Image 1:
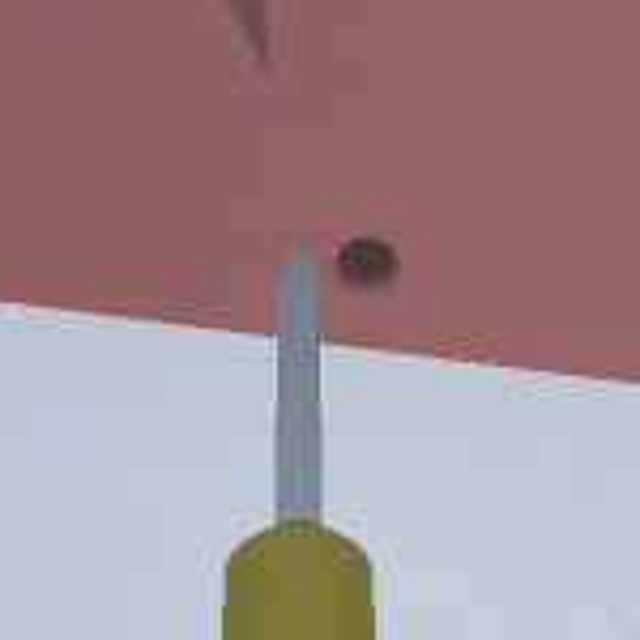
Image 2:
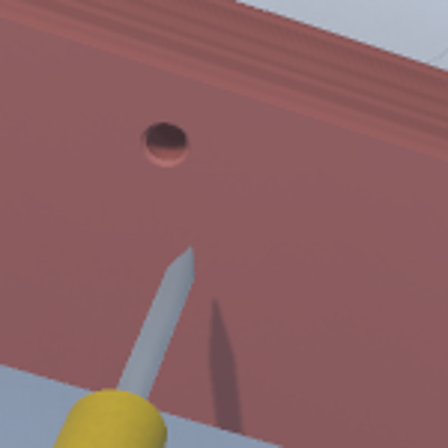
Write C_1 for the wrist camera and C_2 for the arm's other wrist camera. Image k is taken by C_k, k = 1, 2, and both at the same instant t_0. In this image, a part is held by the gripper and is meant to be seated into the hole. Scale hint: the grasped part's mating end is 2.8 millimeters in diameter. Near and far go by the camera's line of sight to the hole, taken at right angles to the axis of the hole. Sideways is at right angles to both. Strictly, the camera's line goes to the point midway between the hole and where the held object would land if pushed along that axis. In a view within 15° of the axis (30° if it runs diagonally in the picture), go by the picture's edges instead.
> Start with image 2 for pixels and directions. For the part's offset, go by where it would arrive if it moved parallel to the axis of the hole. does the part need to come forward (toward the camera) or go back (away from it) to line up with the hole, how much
forward, 6.1 mm
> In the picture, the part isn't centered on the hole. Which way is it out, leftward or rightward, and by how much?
Rightward, 6.7 mm
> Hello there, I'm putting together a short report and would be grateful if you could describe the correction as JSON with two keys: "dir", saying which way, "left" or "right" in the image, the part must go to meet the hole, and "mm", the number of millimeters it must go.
{"dir": "left", "mm": 6.7}
